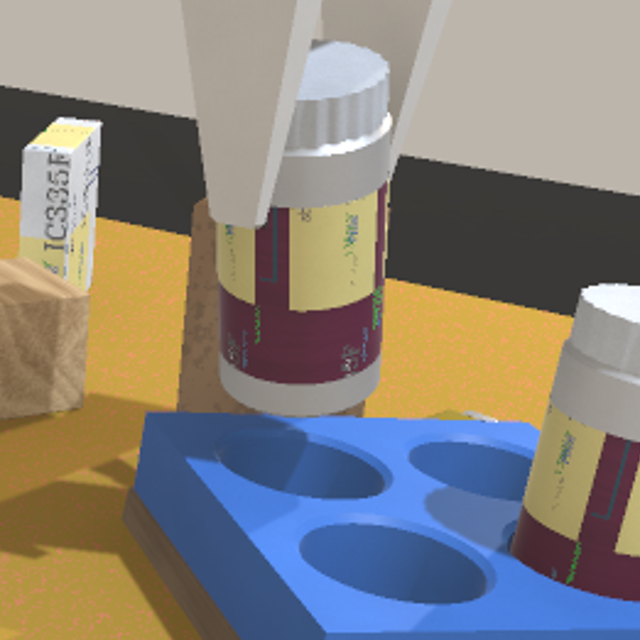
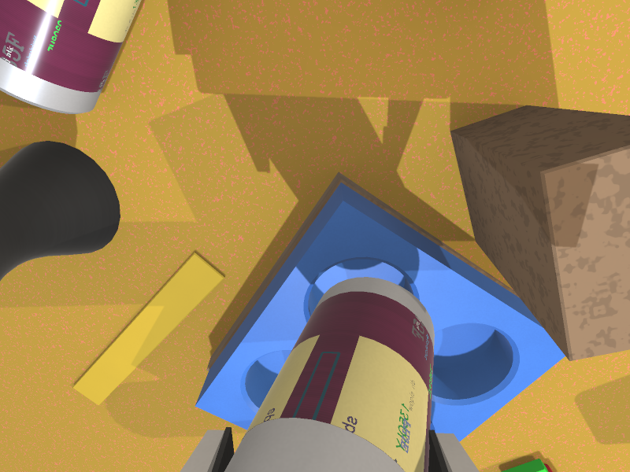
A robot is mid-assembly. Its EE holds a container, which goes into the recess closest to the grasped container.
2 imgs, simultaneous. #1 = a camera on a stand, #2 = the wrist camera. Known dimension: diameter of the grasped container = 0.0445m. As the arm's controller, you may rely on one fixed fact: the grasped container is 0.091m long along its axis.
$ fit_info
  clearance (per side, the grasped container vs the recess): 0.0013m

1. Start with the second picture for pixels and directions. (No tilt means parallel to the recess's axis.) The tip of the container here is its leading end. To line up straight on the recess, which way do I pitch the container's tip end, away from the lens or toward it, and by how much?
Toward the lens, 3°
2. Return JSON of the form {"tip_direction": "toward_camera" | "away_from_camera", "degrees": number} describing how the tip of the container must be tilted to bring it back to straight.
{"tip_direction": "toward_camera", "degrees": 3}
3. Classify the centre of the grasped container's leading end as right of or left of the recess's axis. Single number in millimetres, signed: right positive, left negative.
3.6
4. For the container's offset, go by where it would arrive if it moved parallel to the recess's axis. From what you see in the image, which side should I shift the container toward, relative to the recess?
The left
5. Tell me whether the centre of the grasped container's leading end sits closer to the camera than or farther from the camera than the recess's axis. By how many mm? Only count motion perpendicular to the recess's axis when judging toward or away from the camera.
7.1 mm closer
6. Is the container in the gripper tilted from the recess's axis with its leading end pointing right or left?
right
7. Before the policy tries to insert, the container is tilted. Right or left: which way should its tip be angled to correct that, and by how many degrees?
Left, 16 degrees
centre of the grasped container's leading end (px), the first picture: (299, 379)
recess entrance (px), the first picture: (302, 462)
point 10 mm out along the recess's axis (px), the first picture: (309, 429)
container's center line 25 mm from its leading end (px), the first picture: (300, 301)
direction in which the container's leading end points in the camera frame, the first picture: [0.06, 0.83, 0.55]
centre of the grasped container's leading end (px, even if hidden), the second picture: (372, 326)
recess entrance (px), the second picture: (361, 308)
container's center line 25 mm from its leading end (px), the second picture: (359, 373)
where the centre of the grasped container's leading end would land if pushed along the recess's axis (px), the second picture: (367, 293)
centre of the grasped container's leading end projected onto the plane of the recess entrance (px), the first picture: (285, 451)
